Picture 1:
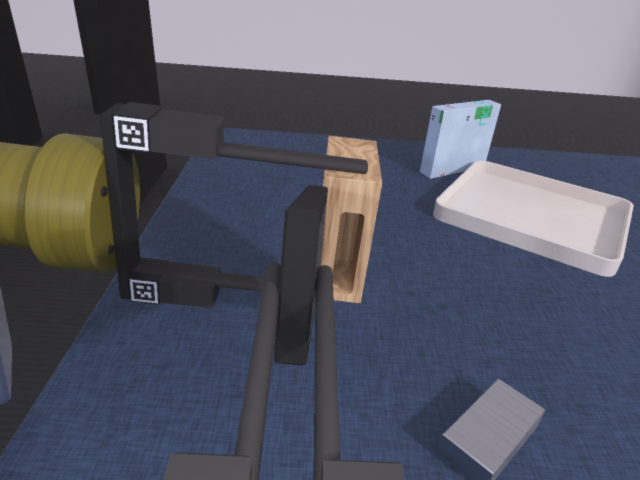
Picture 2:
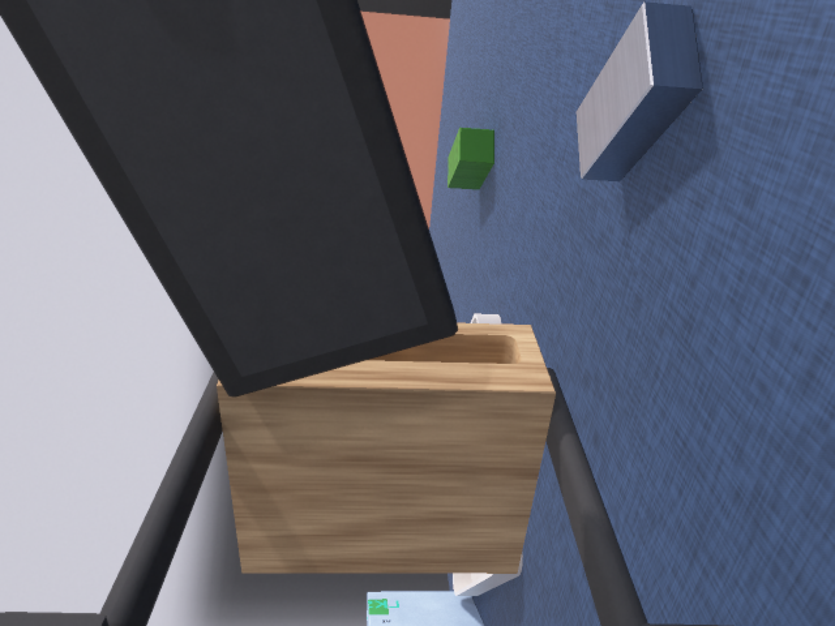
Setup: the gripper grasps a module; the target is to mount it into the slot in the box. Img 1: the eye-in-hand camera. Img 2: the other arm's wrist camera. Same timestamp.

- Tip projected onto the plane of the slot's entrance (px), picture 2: (343, 393)
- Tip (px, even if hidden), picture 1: (313, 234)
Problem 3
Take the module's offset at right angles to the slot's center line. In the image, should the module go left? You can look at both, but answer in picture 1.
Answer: No
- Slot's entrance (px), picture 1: (346, 255)
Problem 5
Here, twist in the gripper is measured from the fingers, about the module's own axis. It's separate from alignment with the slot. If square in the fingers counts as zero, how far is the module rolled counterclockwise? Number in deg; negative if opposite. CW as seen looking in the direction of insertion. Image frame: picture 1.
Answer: -1
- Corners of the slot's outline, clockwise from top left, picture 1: (341, 211), (365, 214), (352, 294), (330, 292)
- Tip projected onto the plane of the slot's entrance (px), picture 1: (314, 225)
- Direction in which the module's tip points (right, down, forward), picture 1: [0.04, -0.18, 0.98]
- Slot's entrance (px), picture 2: (414, 346)
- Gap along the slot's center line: 10.3 mm
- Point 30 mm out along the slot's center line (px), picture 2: (422, 233)
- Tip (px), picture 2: (343, 354)
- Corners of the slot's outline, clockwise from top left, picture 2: (311, 330), (514, 335), (523, 364), (305, 359)
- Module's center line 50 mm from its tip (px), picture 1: (306, 256)
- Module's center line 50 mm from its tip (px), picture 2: (239, 124)
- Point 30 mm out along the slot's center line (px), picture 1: (346, 288)
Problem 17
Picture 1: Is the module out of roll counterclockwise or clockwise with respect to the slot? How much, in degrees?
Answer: Counterclockwise, 1 degree
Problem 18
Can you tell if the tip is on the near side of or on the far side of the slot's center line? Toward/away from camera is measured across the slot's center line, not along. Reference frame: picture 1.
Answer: Near side
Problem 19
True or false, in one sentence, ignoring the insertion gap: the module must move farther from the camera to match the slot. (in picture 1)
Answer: True, it must move farther from the camera.
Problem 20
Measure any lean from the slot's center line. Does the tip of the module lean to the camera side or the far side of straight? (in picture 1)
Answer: It leans to the far side, by 20°.
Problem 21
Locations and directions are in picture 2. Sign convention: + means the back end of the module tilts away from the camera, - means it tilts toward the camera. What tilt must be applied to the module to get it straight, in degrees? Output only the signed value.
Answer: +2
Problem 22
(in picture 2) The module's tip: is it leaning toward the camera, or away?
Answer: away
